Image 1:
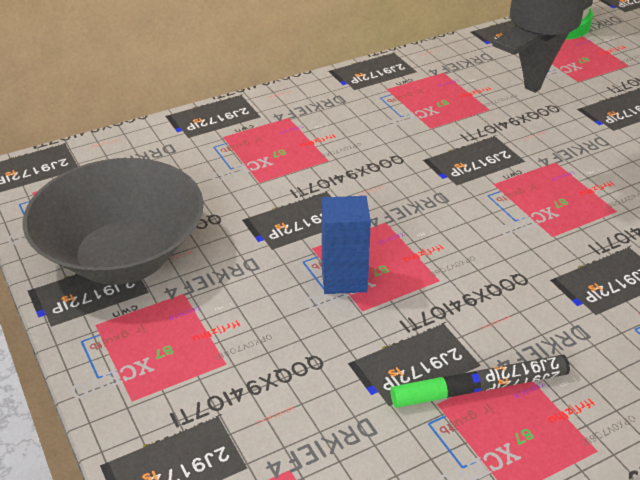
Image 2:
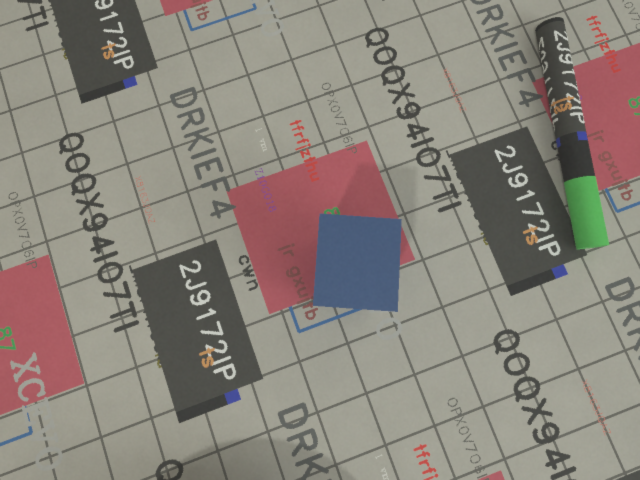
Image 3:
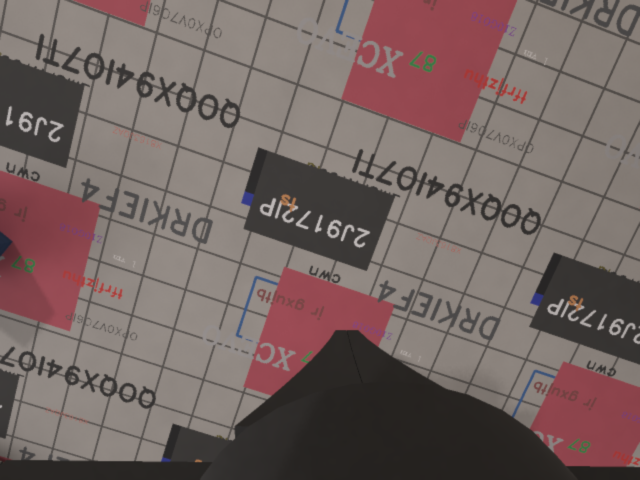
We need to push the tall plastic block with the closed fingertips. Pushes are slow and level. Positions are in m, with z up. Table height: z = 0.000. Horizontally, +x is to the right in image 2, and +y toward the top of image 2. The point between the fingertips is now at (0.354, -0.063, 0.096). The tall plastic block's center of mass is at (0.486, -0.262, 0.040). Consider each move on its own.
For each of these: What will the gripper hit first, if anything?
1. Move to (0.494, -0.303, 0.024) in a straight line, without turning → The tall plastic block
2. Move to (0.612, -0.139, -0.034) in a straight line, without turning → The table
